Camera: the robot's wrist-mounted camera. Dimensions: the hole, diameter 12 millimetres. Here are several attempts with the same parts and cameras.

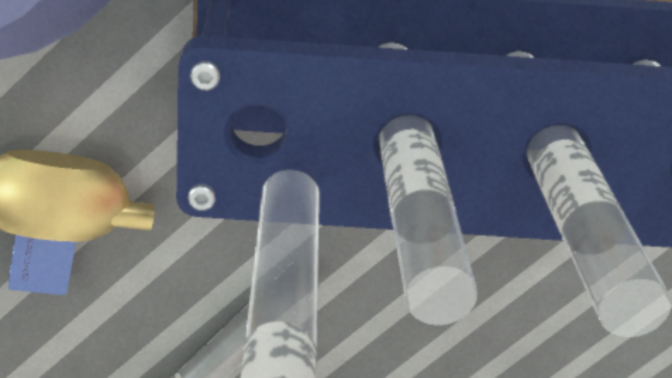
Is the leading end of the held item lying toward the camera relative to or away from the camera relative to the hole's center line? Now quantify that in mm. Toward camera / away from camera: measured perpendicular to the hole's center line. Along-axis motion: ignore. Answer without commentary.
8 mm away
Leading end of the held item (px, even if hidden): (290, 192)
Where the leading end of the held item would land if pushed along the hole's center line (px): (291, 168)

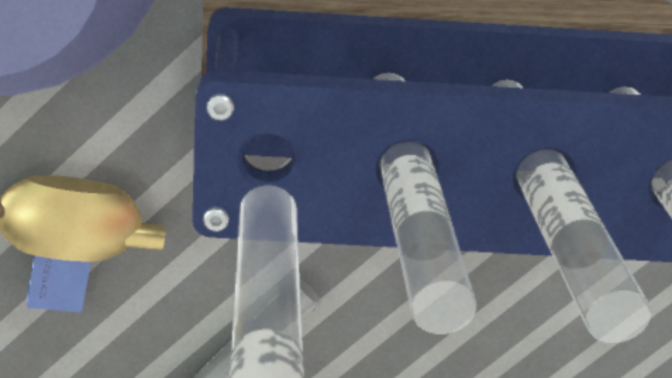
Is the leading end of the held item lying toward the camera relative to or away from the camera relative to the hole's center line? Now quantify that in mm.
0 mm
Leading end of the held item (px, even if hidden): (268, 207)
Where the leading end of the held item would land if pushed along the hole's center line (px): (268, 160)

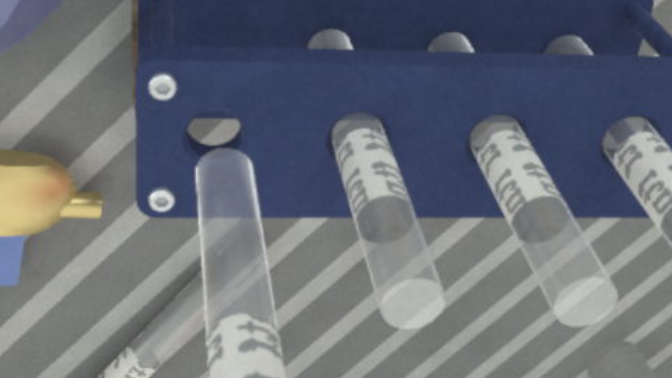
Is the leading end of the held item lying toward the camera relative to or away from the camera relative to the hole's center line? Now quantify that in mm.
2 mm toward
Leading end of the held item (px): (224, 170)
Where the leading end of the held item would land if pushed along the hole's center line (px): (219, 129)

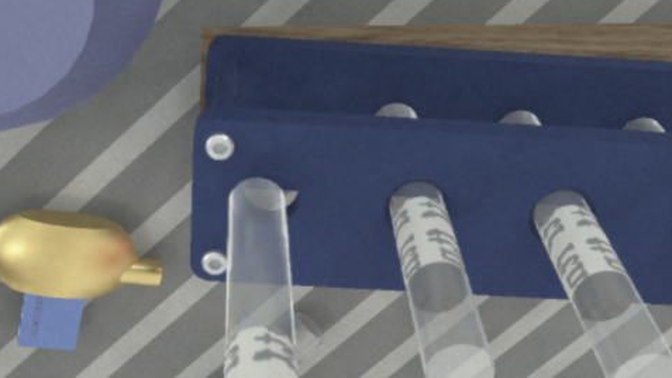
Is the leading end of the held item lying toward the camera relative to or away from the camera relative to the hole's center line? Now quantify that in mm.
4 mm toward
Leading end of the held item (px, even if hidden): (257, 200)
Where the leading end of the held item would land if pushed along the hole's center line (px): (257, 184)

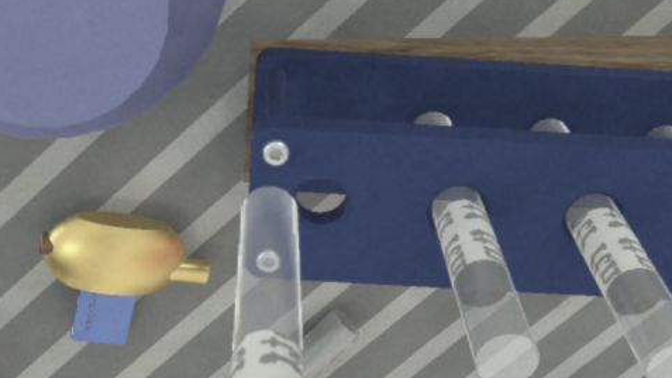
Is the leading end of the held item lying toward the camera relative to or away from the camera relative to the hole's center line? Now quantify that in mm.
10 mm toward
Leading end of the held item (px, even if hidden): (269, 208)
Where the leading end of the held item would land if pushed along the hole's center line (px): (270, 165)

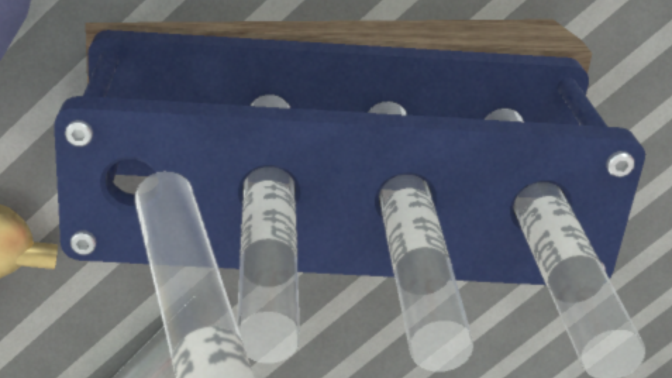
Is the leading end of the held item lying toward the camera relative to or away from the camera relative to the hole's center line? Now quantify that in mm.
13 mm toward
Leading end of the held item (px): (163, 194)
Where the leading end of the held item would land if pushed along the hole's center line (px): (173, 142)

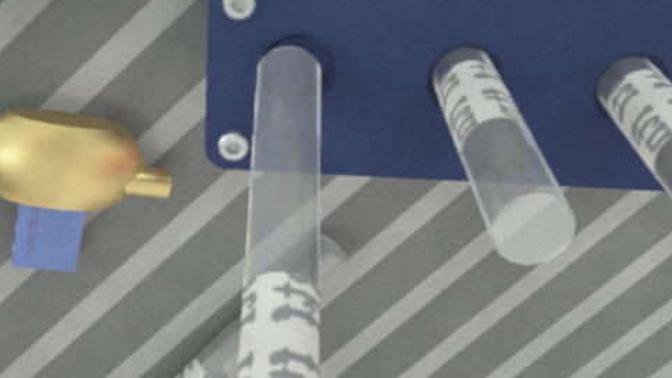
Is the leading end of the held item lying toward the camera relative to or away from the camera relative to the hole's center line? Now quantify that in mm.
2 mm toward
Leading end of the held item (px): (289, 67)
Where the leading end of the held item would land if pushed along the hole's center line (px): (288, 63)

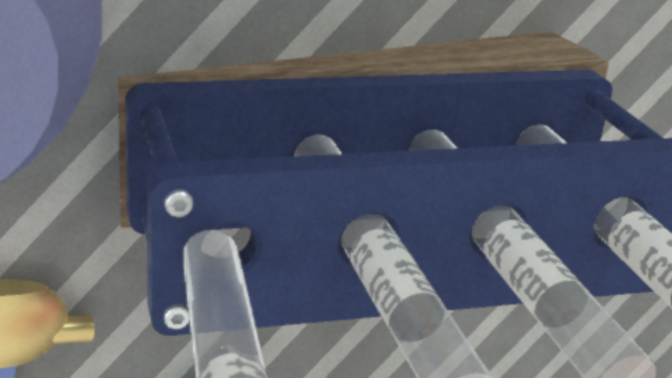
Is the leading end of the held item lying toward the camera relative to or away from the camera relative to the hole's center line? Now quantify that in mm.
3 mm toward
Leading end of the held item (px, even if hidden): (210, 253)
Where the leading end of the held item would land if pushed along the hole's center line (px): (207, 246)
